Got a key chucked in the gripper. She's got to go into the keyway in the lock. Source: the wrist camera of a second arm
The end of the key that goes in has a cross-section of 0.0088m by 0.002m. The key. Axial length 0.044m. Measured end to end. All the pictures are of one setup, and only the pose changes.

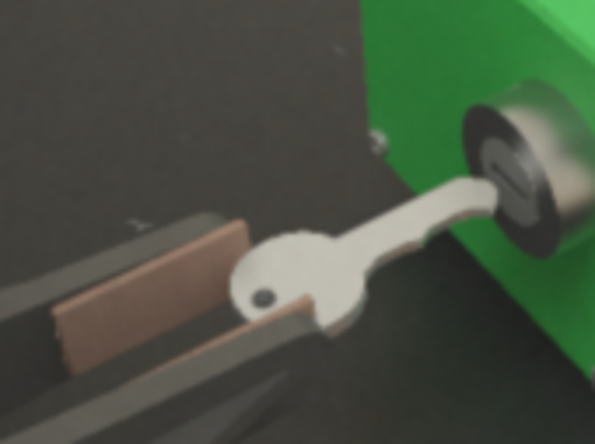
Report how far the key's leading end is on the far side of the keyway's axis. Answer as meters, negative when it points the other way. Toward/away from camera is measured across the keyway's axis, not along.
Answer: 0.0000

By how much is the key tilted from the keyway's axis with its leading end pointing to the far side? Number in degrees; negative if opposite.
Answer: 0

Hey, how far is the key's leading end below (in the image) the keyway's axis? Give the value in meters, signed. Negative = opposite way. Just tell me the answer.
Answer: 0.0001

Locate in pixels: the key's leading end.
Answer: (492, 190)

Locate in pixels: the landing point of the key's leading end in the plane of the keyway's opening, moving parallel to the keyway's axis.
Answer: (509, 182)

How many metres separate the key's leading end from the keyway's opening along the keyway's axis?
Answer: 0.0032 m

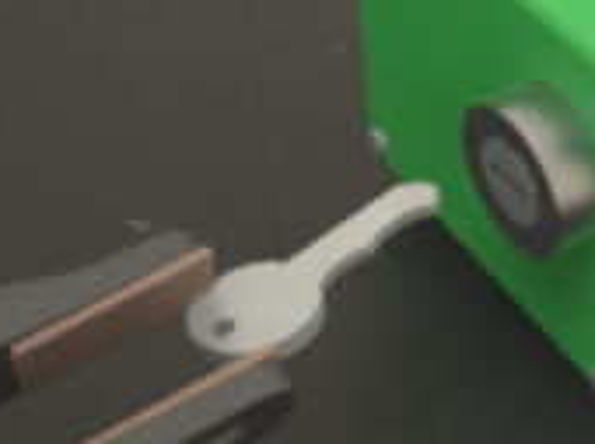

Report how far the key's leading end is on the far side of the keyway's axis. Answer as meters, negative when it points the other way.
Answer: 0.0010

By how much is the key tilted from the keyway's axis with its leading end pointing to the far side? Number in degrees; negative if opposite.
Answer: 6

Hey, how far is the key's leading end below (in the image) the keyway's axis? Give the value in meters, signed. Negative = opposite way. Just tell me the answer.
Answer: -0.0040

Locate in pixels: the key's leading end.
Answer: (432, 191)

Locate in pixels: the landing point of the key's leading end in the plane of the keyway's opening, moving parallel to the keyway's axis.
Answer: (495, 160)

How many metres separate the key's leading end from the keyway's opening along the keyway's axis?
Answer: 0.0117 m

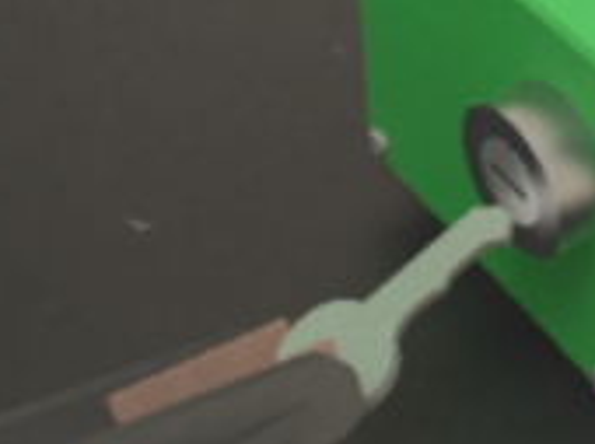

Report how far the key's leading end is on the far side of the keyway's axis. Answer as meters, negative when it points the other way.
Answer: 0.0052

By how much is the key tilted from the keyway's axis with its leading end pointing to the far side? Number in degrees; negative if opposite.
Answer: -17

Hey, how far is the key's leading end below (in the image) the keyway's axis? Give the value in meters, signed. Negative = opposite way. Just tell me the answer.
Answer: 0.0044

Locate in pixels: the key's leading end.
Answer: (507, 215)

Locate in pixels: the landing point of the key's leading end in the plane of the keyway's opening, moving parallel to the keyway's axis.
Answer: (510, 213)

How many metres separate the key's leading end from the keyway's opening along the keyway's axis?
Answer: 0.0005 m

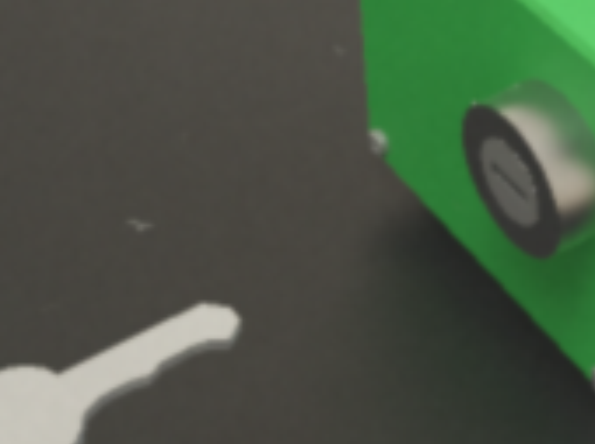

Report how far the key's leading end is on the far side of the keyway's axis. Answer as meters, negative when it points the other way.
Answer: 0.0000

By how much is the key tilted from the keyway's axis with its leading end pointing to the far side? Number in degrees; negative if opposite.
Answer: 0

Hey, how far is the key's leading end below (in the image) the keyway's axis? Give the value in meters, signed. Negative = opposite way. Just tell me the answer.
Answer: 0.0000

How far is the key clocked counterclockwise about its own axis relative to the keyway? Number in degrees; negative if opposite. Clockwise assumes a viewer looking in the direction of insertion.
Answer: 0

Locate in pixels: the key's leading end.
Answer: (235, 319)

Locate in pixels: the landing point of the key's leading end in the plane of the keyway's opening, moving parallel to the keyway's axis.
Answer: (509, 181)

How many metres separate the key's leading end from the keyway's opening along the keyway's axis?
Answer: 0.0483 m

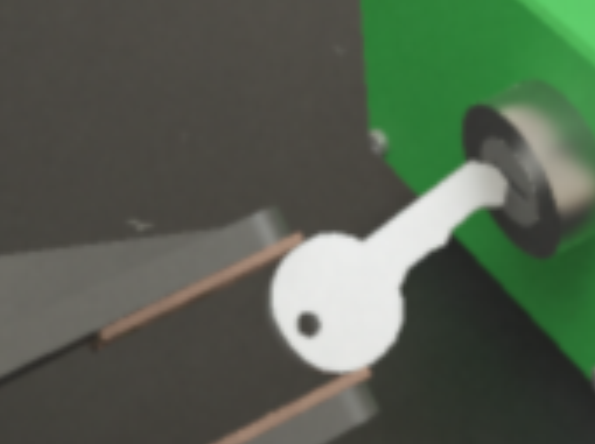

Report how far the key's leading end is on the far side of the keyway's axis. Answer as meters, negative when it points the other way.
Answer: -0.0027

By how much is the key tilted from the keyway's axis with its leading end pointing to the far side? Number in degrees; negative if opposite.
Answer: 8

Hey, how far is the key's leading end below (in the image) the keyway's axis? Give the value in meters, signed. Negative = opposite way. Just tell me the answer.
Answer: -0.0014

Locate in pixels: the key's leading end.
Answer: (499, 176)

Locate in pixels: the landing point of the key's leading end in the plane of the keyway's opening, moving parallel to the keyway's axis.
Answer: (511, 170)

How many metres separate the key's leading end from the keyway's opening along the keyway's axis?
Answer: 0.0024 m

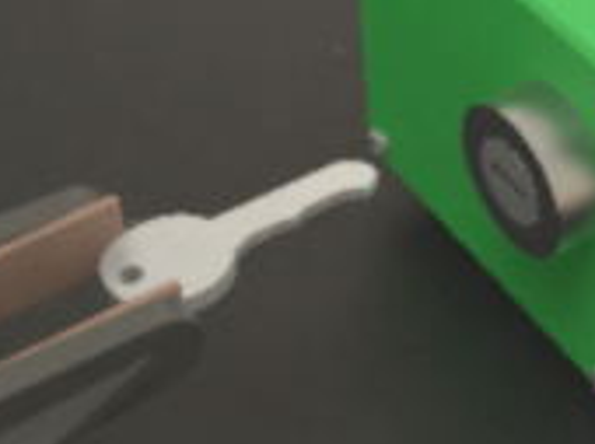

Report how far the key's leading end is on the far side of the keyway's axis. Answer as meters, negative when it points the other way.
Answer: 0.0029

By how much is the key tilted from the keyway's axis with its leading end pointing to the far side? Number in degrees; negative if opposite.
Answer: 0

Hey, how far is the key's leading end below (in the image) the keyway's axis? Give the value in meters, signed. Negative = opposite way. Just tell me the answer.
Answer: -0.0103

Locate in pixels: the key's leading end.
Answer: (373, 173)

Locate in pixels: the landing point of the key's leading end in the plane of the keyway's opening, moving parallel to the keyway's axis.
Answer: (472, 125)

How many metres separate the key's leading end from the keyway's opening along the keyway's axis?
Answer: 0.0184 m

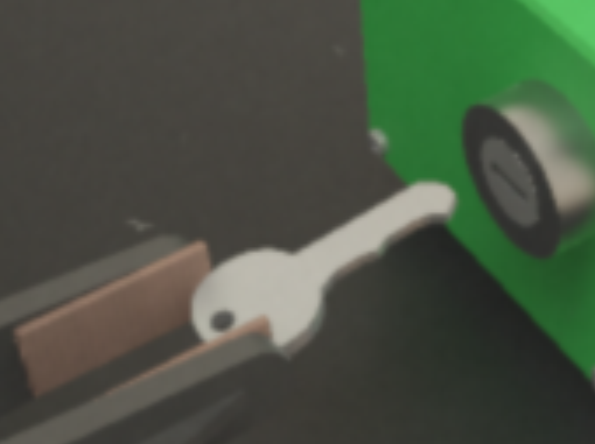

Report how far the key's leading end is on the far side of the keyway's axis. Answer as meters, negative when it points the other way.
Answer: 0.0036

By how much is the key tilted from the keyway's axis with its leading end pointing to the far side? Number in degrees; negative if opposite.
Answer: -6

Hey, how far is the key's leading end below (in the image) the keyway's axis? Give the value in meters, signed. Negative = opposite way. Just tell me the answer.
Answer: -0.0023

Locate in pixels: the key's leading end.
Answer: (451, 194)

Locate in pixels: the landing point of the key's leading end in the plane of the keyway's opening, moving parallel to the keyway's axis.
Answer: (494, 172)

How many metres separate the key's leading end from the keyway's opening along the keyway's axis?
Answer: 0.0081 m

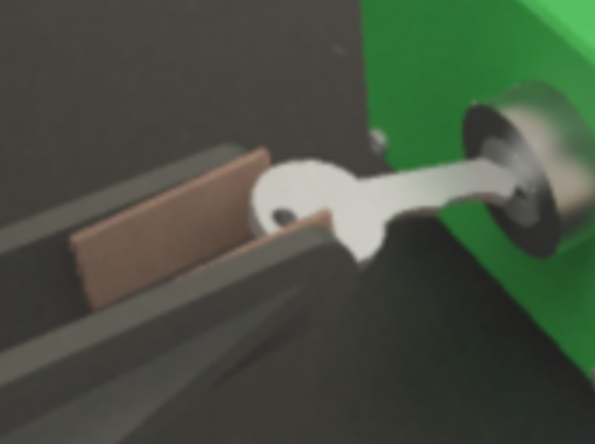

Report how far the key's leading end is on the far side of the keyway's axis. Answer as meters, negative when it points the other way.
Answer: -0.0019

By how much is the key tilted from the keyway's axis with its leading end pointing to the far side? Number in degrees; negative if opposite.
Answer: 13

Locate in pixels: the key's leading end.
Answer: (510, 181)

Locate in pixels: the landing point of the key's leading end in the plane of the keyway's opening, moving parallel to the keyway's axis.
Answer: (513, 179)

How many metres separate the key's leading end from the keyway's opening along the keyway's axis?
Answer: 0.0006 m
